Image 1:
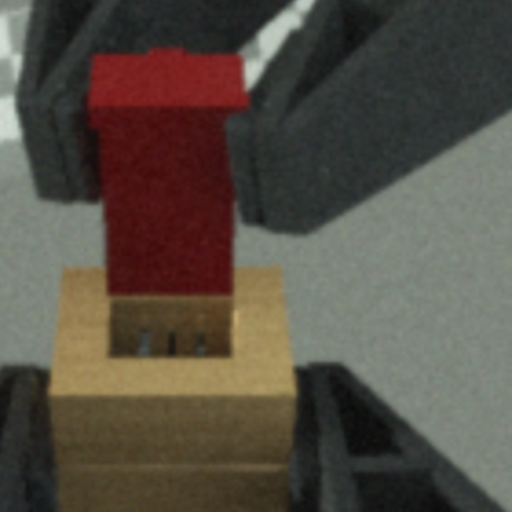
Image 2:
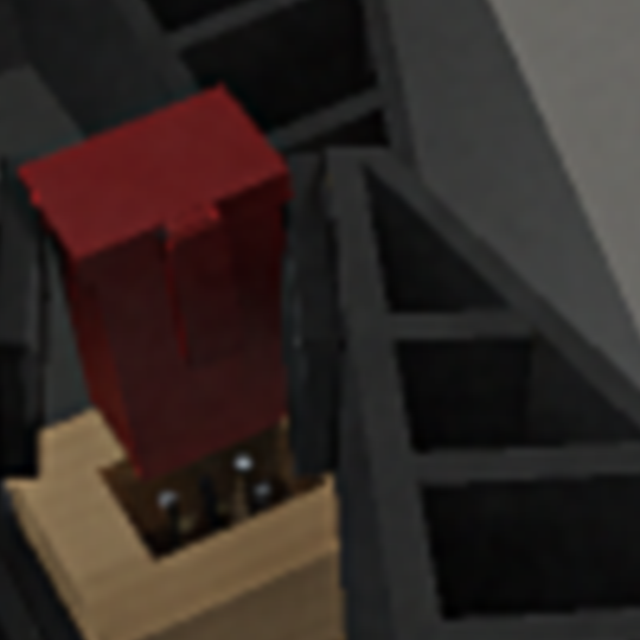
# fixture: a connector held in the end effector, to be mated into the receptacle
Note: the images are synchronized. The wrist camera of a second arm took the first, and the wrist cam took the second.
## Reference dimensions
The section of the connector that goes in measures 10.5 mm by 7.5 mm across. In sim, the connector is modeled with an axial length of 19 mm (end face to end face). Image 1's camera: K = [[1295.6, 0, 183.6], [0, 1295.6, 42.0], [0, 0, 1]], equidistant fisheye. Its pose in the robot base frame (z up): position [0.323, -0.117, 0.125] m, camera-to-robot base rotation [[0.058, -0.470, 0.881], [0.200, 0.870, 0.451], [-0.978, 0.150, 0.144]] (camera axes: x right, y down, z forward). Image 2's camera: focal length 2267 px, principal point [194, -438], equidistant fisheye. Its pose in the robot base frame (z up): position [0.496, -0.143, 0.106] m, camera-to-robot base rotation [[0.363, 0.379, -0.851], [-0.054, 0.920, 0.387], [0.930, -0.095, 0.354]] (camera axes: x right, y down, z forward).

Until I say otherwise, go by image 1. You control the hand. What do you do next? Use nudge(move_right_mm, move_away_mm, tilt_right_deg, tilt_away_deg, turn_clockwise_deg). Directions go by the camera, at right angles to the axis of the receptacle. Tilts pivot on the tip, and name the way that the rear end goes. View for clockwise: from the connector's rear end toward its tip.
nudge(0.2, 0.0, 0, 0, 0)

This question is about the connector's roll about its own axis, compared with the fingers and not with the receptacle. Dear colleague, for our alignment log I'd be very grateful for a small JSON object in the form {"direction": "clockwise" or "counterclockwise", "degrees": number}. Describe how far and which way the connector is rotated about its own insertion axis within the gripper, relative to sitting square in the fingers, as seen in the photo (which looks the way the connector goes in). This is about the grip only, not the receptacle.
{"direction": "counterclockwise", "degrees": 24.4}

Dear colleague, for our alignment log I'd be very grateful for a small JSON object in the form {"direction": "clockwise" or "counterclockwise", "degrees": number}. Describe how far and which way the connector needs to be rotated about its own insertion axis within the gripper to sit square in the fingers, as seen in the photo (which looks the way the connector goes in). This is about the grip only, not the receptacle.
{"direction": "clockwise", "degrees": 24.4}
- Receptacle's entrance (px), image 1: [172, 327]
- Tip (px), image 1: [169, 271]
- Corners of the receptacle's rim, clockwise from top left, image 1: [109, 298], [234, 297], [238, 358], [106, 358]
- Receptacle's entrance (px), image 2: [211, 477]
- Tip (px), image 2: [199, 407]
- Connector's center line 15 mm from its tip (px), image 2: [161, 222]
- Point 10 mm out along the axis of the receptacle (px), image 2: [187, 366]
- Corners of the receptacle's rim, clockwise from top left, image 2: [96, 470], [265, 396], [328, 483], [154, 563]
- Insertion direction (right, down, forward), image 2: [0.14, 0.88, 0.45]
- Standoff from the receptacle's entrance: 6.3 mm
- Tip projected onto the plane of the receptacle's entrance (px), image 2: [214, 476]
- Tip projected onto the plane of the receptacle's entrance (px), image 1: [170, 327]
